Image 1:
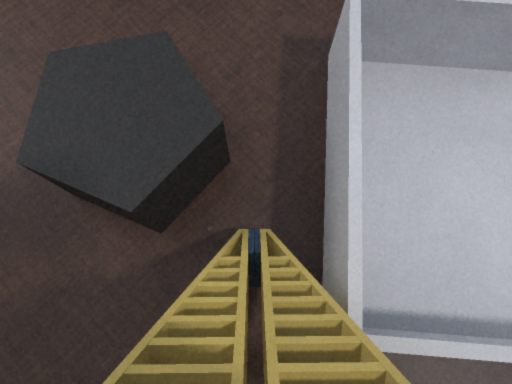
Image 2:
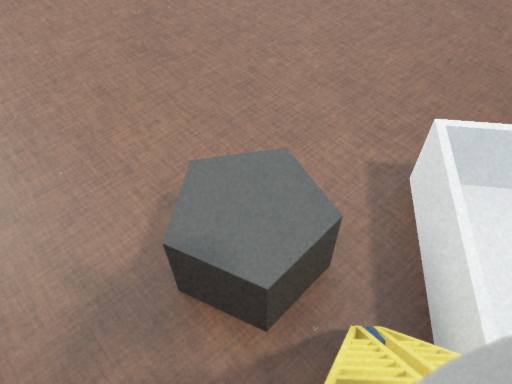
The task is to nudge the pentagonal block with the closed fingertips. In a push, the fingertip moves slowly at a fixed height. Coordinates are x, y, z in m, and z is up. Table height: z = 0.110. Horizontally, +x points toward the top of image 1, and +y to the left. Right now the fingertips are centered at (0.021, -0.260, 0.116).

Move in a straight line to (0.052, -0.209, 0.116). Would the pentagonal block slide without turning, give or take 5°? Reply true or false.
false

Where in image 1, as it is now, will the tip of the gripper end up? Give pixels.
(130, 169)
